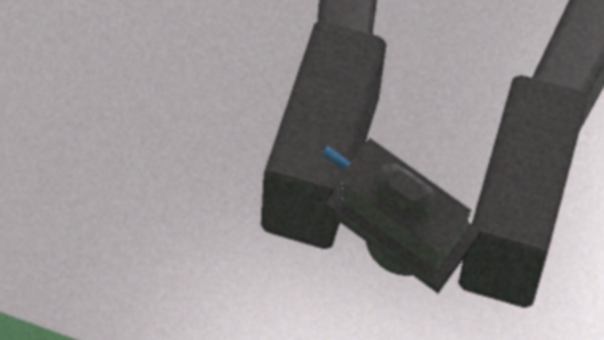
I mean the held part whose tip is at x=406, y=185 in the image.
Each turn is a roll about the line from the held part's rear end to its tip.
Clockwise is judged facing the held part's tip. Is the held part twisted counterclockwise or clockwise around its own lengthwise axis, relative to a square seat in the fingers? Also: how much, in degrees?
20° clockwise
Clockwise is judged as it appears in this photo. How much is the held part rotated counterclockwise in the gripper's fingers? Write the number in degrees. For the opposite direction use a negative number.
-20
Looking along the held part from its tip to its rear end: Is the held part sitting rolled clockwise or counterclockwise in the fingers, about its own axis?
Clockwise
